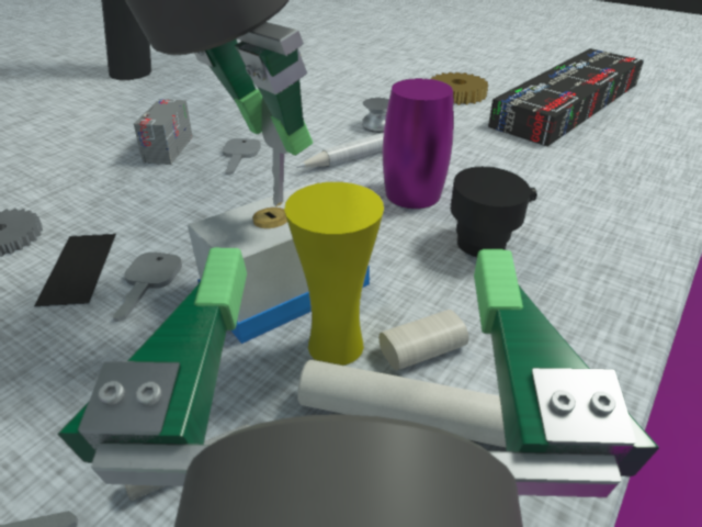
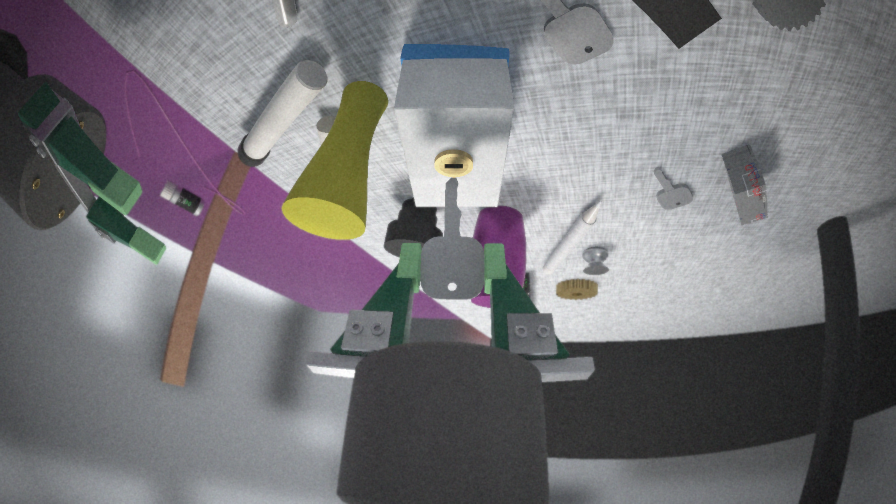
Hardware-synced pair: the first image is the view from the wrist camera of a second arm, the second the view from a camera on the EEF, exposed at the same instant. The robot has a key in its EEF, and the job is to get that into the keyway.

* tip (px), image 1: (277, 205)
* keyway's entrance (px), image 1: (270, 215)
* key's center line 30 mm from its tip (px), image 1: (278, 148)
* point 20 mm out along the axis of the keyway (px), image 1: (265, 179)
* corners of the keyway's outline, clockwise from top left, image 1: (263, 213), (269, 211), (277, 217), (271, 219)
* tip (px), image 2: (453, 178)
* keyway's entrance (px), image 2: (453, 166)
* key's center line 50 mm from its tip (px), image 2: (452, 282)
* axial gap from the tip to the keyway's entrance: 4.3 mm
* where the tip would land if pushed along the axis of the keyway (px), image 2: (454, 171)
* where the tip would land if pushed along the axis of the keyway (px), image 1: (277, 212)
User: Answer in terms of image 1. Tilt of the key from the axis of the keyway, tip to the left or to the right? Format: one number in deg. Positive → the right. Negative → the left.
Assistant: -8
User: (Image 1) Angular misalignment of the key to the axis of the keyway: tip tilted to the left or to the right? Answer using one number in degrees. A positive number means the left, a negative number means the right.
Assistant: 8
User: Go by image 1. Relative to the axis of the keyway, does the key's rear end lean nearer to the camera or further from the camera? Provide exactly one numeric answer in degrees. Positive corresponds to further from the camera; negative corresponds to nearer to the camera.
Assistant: 4
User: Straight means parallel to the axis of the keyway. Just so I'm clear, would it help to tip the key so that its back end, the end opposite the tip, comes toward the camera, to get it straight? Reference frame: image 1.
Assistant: Yes
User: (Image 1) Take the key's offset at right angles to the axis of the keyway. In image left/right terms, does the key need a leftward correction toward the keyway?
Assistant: Yes
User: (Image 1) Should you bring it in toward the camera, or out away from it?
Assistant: In toward the camera
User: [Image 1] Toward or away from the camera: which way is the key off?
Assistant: Away from the camera
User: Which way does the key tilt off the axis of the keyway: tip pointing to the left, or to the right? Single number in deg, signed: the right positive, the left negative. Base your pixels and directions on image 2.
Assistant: 0
